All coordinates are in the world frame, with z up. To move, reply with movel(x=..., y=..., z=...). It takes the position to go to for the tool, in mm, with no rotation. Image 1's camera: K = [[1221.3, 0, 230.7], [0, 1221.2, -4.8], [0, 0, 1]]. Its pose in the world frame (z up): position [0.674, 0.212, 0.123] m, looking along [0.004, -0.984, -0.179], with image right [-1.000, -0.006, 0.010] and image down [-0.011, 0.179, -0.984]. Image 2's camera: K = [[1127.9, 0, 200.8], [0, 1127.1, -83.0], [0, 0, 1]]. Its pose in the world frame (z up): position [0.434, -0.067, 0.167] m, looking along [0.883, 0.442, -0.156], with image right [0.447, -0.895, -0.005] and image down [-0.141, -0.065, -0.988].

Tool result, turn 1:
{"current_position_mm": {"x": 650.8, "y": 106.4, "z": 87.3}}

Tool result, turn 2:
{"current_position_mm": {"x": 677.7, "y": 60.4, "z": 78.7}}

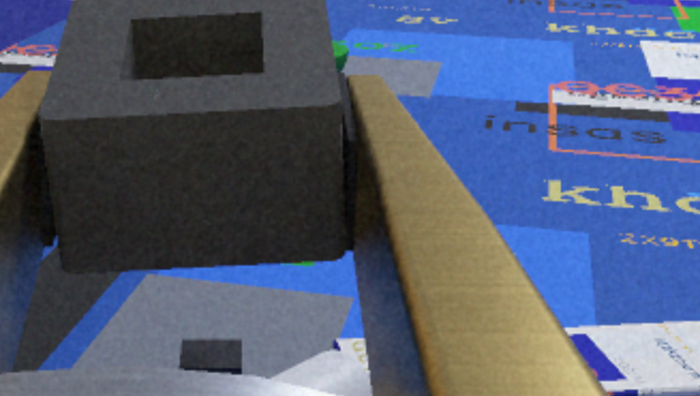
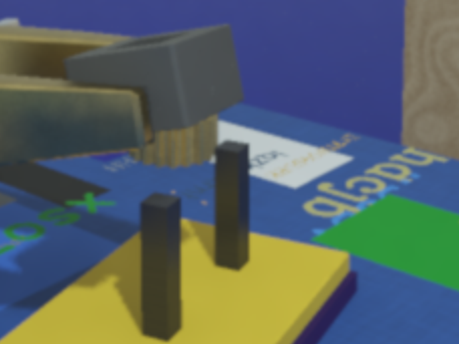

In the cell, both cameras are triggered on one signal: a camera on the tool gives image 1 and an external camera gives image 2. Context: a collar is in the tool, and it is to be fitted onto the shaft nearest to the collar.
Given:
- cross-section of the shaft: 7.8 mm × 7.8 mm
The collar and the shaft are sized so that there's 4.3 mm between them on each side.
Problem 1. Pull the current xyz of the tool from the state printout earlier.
{"x": 677.7, "y": 60.4, "z": 78.7}

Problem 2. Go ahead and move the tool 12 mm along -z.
movel(x=677.7, y=60.4, z=66.7)

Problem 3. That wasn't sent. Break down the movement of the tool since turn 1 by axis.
{"x": 26.9, "y": -46.0, "z": -8.6}
